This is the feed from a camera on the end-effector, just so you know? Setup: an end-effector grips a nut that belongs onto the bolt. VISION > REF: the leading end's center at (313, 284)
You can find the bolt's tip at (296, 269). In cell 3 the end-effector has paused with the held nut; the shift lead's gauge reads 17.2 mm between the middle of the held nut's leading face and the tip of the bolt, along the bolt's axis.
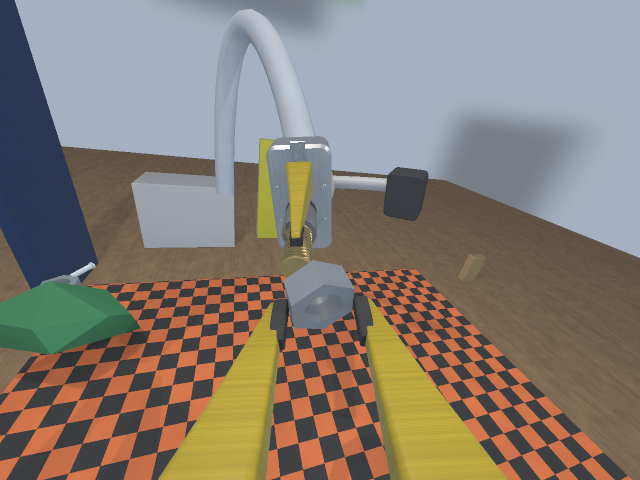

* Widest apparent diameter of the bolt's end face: 29 px
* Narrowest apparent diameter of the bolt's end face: 23 px
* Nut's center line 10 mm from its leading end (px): (319, 298)
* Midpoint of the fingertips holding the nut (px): (320, 302)
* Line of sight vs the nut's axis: 51°
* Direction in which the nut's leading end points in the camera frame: [-0.32, -0.60, 0.74]
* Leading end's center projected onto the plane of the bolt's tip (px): (313, 264)
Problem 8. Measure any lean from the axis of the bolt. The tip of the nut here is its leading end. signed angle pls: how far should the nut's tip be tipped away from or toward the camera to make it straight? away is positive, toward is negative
+6°
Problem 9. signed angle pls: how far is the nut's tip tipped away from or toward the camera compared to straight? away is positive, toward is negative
-6°
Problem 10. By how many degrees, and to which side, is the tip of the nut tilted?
17° to the left
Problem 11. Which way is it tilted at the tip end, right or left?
left
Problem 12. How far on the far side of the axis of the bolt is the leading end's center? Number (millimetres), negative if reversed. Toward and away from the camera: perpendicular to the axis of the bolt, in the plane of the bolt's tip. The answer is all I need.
-4.1
